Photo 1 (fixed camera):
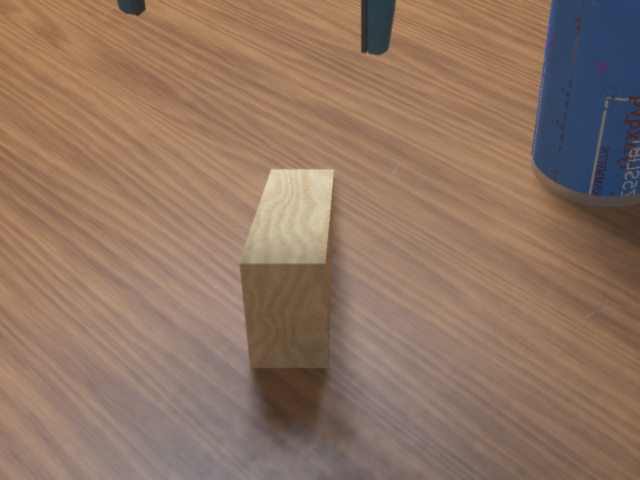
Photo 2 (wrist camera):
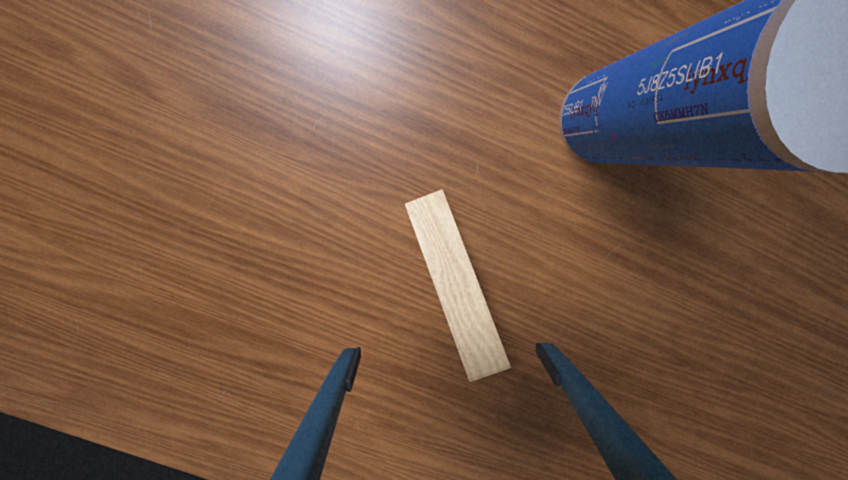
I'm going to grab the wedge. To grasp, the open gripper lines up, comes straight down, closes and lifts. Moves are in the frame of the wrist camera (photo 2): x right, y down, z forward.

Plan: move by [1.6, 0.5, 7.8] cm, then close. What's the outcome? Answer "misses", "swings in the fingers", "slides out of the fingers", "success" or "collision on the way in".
success

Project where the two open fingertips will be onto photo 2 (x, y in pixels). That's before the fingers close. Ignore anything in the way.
[407, 321] and [522, 318]
